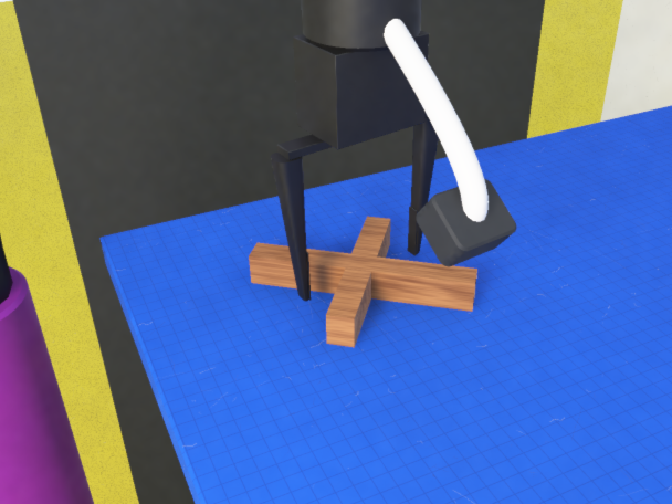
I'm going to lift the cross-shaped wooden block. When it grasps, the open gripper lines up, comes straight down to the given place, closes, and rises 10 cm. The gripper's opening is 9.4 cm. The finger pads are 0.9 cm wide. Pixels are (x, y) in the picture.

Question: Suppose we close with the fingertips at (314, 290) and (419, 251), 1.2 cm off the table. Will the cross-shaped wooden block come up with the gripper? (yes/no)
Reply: yes
